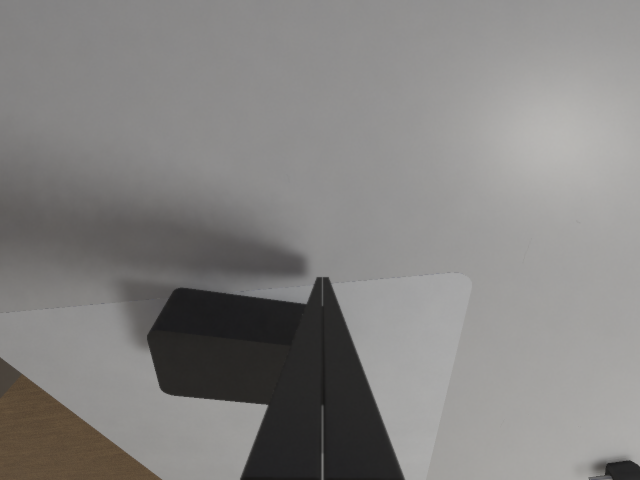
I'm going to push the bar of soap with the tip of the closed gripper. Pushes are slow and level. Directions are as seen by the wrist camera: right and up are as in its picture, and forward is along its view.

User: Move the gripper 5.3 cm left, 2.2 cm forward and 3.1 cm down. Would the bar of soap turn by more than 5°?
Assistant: Yes.
